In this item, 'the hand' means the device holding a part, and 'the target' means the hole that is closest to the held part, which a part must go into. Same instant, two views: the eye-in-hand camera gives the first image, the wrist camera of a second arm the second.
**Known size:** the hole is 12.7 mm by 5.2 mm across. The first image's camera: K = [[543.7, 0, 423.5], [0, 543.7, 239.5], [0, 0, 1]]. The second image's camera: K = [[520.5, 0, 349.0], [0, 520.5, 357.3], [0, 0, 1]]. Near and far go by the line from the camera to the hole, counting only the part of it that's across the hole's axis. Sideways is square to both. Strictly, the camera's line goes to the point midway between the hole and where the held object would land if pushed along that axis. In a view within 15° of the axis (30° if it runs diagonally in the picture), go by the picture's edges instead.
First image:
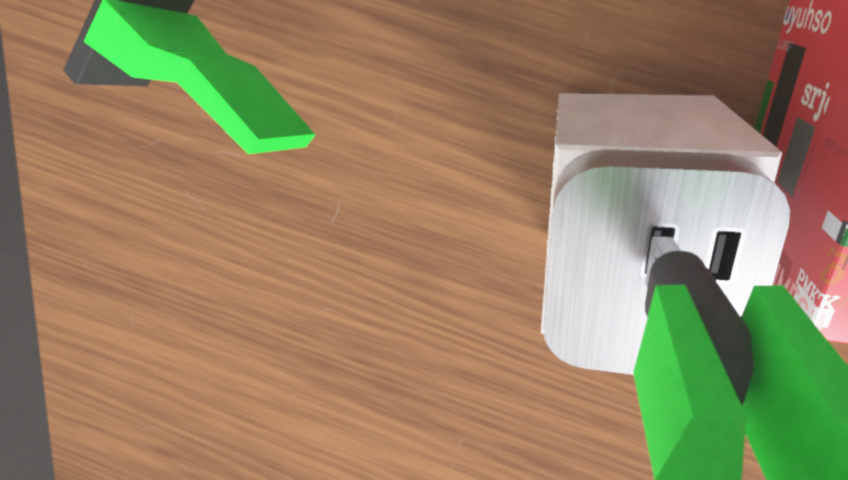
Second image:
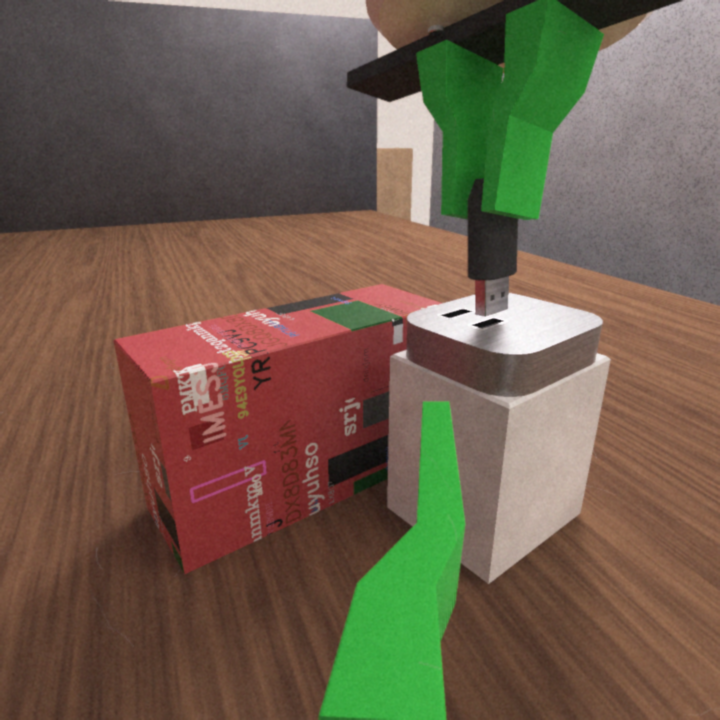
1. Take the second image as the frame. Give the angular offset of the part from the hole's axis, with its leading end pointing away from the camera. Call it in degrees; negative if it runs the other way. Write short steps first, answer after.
Leading end at (491, 312)
20 mm back along its center line: (492, 250)
If it were straight, that would be at (497, 251)
The difference has a component of 0.7 px away from the camera
At about 0.62 px/mm, that's 0.7 / 0.62 = 1.1 mm
Its back end leans asin(1.1 / 20) = 3° that way, so its leading end points toward the camera
=> -3
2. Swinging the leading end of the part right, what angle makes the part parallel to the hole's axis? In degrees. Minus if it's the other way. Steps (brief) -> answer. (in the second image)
Leading end at (491, 312)
20 mm back along its center line: (492, 250)
If it were straight, that would be at (497, 251)
The difference has a component of 5.2 px left
At about 3.3 px/mm, that's 5.2 / 3.3 = 1.6 mm
Its back end leans asin(1.6 / 20) = 5° that way, so its leading end points right
=> -5
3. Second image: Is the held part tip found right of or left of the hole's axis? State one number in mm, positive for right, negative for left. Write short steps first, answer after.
Leading end at (491, 312), hole at (488, 323)
Gap along the axis ≈ 3.8 mm
Pushed straight in, it lands at (490, 323)
Its miss has a component of 2.6 px right
Scale that way ≈ 3.13 px/mm
Offset = 2.6 / 3.13 = 0.8 mm
=> 0.8
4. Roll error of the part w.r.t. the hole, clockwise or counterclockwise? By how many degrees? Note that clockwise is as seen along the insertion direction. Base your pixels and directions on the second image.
0°
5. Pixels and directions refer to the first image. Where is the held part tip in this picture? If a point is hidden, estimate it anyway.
(658, 260)
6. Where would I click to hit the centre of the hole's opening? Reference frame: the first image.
(659, 251)
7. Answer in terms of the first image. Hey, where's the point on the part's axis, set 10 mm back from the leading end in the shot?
(670, 282)
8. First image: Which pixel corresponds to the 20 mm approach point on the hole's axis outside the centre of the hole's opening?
(674, 296)
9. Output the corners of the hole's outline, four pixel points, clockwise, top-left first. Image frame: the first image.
(651, 225), (676, 227), (666, 276), (643, 274)
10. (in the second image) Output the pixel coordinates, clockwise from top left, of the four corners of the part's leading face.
(474, 315), (497, 307), (508, 309), (485, 317)
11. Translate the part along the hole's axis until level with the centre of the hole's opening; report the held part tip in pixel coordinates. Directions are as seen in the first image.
(656, 253)
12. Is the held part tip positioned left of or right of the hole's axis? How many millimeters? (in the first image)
Left, 0.8 mm
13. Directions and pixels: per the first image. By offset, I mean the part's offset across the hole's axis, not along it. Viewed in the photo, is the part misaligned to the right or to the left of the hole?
Left
